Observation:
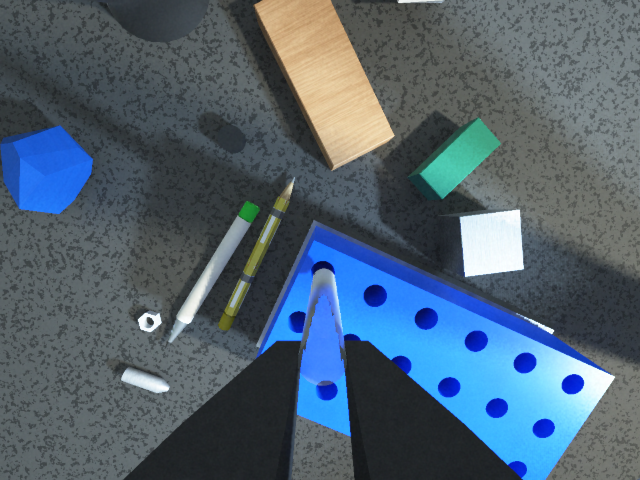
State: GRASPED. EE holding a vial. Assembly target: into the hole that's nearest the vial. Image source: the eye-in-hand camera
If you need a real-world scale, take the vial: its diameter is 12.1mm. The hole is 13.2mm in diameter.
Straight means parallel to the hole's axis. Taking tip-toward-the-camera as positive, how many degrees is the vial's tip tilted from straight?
-5 degrees
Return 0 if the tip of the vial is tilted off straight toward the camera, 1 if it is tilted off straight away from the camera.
1
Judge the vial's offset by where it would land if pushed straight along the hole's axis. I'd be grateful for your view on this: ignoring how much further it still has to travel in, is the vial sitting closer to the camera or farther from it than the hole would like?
farther
